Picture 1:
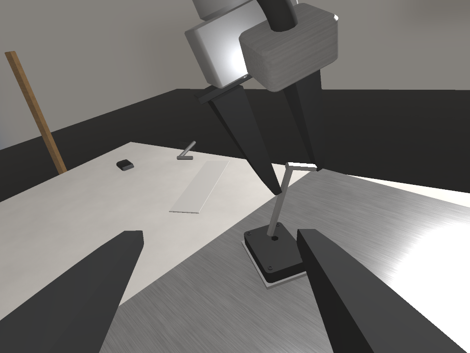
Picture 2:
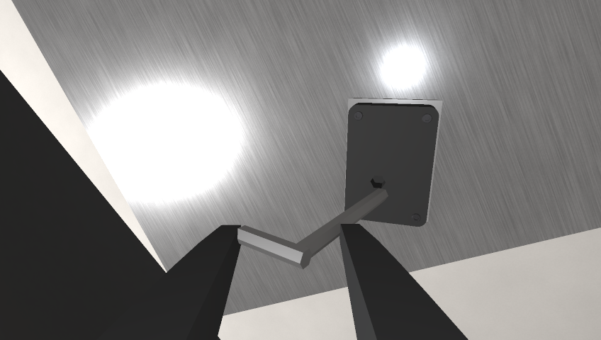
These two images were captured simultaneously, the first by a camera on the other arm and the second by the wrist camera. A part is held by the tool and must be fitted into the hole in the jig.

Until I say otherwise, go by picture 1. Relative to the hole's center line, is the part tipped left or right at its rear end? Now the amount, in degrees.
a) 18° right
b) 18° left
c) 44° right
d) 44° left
a
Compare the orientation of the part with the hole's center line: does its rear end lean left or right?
Right
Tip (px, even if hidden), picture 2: (382, 194)
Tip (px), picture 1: (269, 234)
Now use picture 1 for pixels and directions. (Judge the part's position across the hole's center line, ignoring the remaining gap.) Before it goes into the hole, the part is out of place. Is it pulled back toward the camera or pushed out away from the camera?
Pushed out
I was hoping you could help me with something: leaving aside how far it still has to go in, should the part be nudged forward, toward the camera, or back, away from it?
forward
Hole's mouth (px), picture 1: (274, 238)
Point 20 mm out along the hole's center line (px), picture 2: (375, 195)
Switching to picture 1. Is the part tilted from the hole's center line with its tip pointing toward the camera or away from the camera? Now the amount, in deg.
6° toward
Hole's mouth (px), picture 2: (377, 182)
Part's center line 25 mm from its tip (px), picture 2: (362, 208)
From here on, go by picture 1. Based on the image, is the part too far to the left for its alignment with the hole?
Yes
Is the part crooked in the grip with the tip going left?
Yes
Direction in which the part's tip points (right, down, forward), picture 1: [-0.20, 0.89, 0.40]
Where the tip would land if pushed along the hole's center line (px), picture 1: (269, 235)
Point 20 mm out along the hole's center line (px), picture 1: (273, 222)
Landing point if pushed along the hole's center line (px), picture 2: (382, 193)
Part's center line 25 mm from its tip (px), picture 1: (275, 214)
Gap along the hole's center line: 1 mm
